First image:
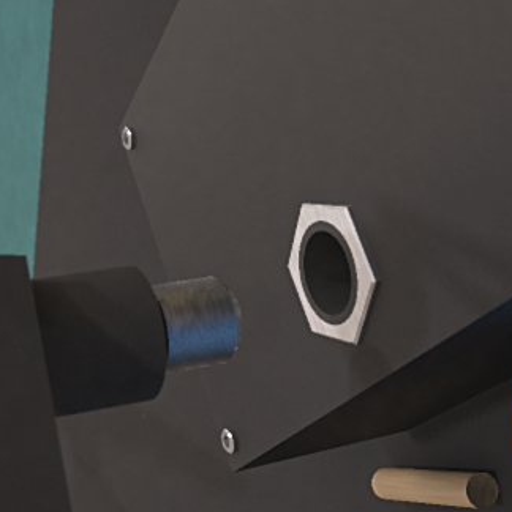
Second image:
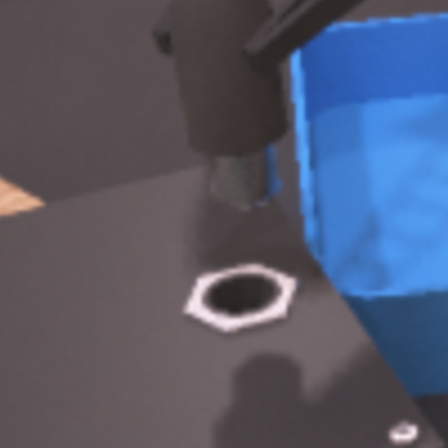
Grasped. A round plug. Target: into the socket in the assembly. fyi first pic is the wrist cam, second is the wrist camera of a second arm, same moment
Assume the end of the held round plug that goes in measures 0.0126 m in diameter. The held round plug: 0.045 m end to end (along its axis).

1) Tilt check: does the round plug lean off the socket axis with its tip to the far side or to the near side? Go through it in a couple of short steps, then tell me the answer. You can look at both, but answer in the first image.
If it were straight, the round plug would be seen about 65° from end-on
It's seen about 63° from end-on
Its tail end leans 65 - 63 = 2° to the near side, so its tip points to the far side
So: Far side

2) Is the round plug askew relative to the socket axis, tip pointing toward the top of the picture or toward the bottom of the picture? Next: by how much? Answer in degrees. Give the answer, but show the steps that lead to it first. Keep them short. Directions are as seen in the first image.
Tip at (227, 318)
20 mm back along its center line: (97, 339)
If it were straight, that would be at (96, 345)
The difference has a component of 5.4 px toward the top of the picture
At about 7.19 px/mm, that's 5.4 / 7.19 = 0.8 mm
Its tail end leans asin(0.8 / 20) = 2° that way, so its tip points toward the bottom of the picture
So: Down, 2°

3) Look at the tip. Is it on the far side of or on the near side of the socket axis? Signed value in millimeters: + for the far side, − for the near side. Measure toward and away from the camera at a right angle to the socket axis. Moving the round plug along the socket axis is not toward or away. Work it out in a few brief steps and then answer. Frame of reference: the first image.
The first image: tip at (227, 318), socket at (326, 273)
The second image: tip at (248, 198), socket at (241, 294)
Let g be the gap along the axis, d the offset away from the first image's camera, and s the offset downward in the first image
s ≈ 3.6 mm
In the first image it looks 14.4 mm out along the axis: 0.86 g + 0.5 d - 0.01 s = 14.4
In the second image it looks 17.9 mm out along the axis: 0.84 g - 0.54 d - 0.05 s = 17.9
Solving: g = 19.0 mm, d = -3.9 mm
So: -3.9
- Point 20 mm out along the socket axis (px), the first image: (205, 297)
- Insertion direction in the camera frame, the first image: [0.96, -0.20, 0.21]
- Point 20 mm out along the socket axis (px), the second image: (229, 205)
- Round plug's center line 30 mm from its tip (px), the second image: (225, 54)
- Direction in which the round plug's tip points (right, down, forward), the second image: [0.05, 0.87, 0.49]
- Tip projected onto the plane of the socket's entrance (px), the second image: (259, 282)
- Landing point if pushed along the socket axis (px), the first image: (345, 294)
